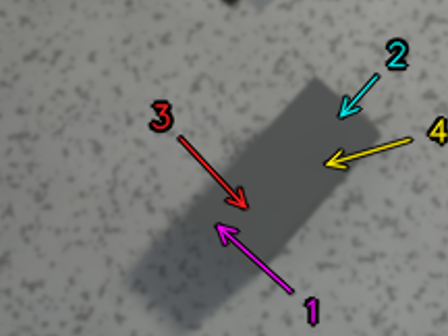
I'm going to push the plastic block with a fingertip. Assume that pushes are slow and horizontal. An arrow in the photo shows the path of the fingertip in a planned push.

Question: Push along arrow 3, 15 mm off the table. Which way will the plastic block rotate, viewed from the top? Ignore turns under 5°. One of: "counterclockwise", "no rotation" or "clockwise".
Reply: counterclockwise
